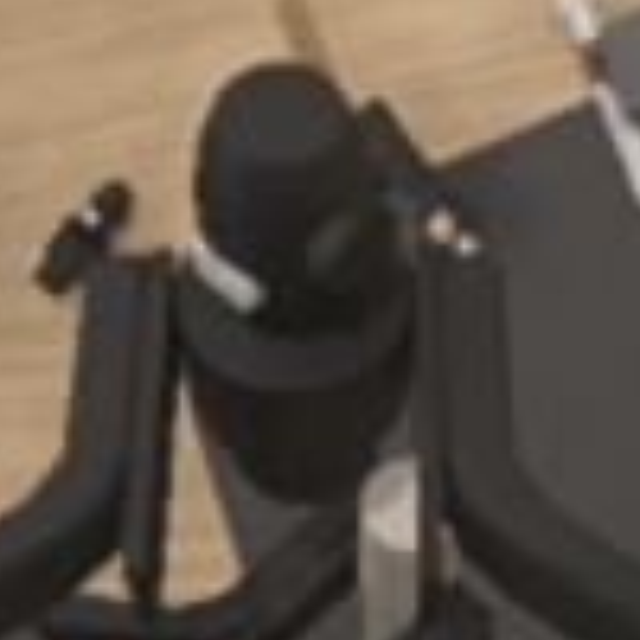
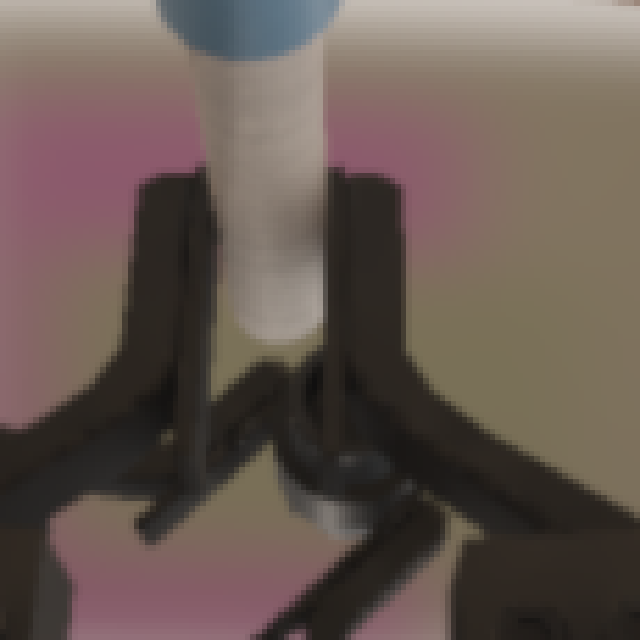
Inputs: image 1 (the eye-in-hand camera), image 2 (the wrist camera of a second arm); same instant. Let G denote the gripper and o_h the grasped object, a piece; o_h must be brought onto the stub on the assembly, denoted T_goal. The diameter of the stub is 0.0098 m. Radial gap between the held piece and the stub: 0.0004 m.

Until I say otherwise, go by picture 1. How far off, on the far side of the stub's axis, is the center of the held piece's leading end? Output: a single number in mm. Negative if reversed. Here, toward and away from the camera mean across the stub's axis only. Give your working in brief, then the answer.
Picture 1: leading end at [306, 439], stub at [412, 503]
Picture 2: leading end at [351, 395], stub at [279, 298]
Let g be the gap along the axis, d the offset away from picture 1's camera, and s the offset to the right in picture 1
s ≈ -9.7 mm
In picture 1 it looks 5.5 mm out along the axis: 0.43 g + 0.9 d + 0.07 s = 5.5
In picture 2 it looks 11.3 mm out along the axis: 0.4 g - 0.55 d - 0.73 s = 11.3
Solving: g = 12.1 mm, d = 1.1 mm
Final answer: 1.1
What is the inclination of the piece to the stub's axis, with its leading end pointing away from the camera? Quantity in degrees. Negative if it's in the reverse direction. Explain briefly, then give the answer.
Leading end at [306, 439]
30 mm back along its center line: [290, 251]
If it were straight, that would be at [290, 251]
The difference has a component of 0.0 px toward the camera
At about 11.02 px/mm, that's 0.0 / 11.02 = 0.0 mm
Its tail end leans asin(0.0 / 30) = 0° that way
Final answer: 0
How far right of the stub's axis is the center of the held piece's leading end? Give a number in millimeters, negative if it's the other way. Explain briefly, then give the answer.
Leading end at [306, 439], stub at [412, 503]
Gap along the axis ≈ 12.0 mm
Pushed straight on, it lands at [311, 496]
Its miss has a component of 100.8 px left
Scale that way ≈ 10.43 px/mm
Offset = 100.8 / 10.43 = 9.7 mm
Final answer: -9.7
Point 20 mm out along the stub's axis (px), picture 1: [416, 403]
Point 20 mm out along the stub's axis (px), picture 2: [285, 367]
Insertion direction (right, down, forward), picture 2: [-0.06, -0.60, -0.80]
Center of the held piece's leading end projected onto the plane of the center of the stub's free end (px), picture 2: [352, 356]
